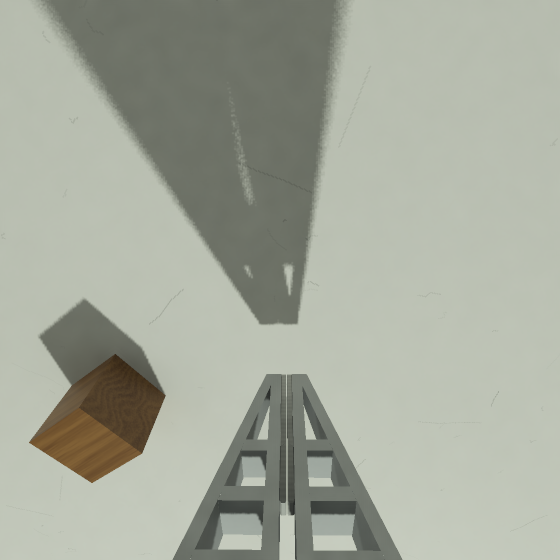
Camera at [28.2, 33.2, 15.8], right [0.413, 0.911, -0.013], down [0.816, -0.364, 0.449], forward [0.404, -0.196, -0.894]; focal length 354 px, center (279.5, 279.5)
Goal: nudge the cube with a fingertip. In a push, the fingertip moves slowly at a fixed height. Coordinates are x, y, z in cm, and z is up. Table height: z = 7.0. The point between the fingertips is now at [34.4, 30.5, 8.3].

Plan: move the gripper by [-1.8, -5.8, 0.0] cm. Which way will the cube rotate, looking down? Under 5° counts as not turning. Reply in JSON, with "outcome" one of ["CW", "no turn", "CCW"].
{"outcome": "CCW"}
